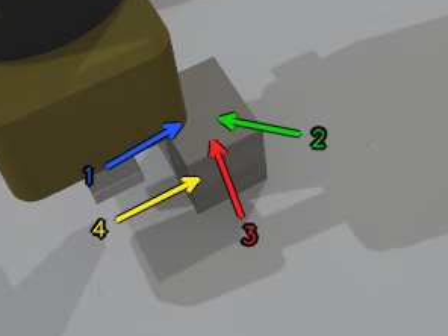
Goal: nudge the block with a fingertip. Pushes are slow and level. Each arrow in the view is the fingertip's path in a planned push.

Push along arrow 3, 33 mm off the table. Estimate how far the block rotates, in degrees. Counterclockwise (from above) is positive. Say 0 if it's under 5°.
0
